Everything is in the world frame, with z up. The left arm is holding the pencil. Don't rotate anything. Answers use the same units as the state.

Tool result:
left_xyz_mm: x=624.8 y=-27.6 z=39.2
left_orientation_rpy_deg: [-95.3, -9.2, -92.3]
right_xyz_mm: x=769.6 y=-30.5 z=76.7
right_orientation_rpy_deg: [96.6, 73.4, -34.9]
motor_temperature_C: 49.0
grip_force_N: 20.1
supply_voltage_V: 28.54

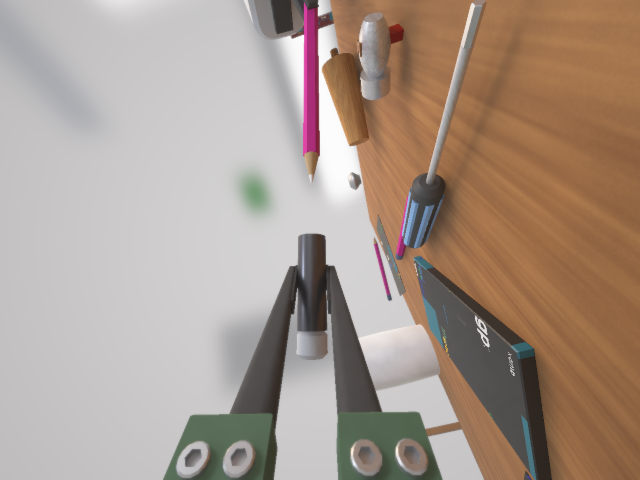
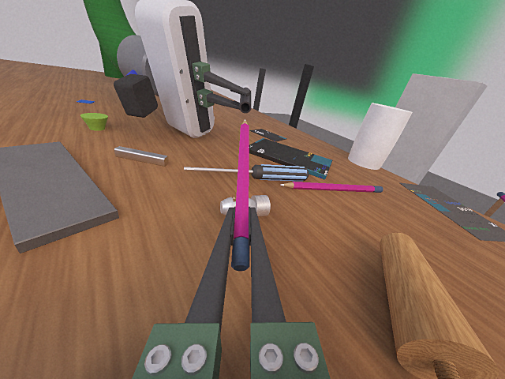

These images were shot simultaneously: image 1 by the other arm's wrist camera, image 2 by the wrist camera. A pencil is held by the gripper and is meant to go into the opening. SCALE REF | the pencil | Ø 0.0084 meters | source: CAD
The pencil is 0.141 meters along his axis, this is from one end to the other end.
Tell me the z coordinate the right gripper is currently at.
76.7 mm
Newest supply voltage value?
28.54 V
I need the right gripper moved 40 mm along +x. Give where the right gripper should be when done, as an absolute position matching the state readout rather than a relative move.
x=809.6 y=-30.5 z=76.7
